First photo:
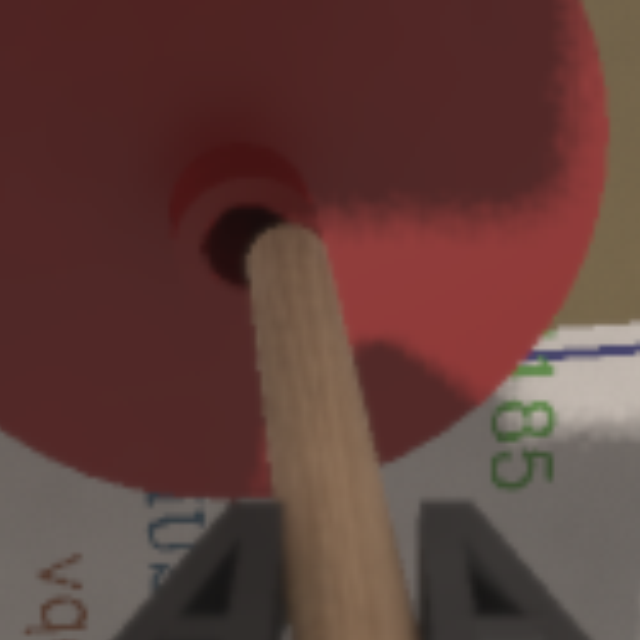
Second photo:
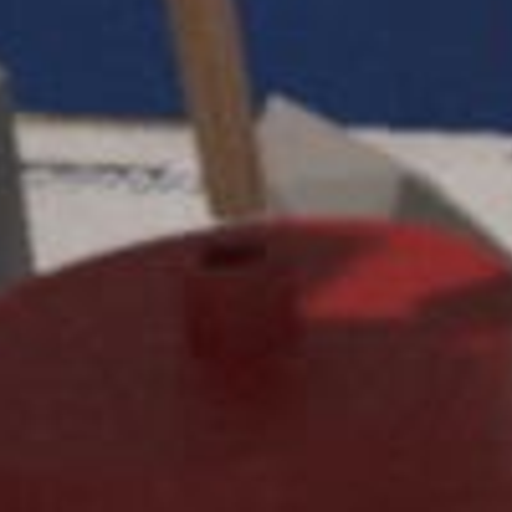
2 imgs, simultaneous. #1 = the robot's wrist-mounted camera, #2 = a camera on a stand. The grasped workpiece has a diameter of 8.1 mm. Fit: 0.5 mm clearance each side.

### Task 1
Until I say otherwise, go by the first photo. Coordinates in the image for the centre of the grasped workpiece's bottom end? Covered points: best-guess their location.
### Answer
(288, 262)

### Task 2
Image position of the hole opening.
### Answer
(249, 247)

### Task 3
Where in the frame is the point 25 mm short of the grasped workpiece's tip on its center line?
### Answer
(306, 365)

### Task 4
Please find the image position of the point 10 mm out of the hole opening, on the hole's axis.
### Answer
(257, 282)

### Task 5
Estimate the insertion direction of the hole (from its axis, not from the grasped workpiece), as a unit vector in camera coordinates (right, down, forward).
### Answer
[-0.14, -0.29, 0.95]

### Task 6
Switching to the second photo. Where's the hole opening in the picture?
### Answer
(231, 254)

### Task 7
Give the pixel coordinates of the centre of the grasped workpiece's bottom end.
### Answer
(238, 208)

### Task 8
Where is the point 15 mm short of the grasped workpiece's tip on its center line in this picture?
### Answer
(218, 103)

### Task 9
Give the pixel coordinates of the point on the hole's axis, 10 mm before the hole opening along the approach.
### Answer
(219, 183)

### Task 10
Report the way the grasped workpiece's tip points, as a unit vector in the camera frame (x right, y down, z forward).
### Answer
[0.13, 0.94, 0.33]

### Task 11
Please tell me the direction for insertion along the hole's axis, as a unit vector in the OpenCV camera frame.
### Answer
[0.11, 0.95, 0.29]

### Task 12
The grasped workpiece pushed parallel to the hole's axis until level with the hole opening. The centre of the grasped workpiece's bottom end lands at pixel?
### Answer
(244, 244)

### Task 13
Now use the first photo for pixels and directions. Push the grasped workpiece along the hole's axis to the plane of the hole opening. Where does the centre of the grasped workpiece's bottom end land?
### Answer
(283, 245)

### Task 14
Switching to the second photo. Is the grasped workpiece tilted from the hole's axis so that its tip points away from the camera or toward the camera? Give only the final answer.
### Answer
away

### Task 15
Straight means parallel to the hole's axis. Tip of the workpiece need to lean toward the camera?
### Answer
Yes

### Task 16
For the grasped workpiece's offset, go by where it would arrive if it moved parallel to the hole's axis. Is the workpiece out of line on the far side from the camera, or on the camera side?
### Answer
On the far side from the camera, 3 mm.

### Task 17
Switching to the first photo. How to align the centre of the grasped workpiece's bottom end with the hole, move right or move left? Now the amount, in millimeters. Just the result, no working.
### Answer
3 mm left

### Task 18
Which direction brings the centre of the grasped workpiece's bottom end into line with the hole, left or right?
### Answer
left
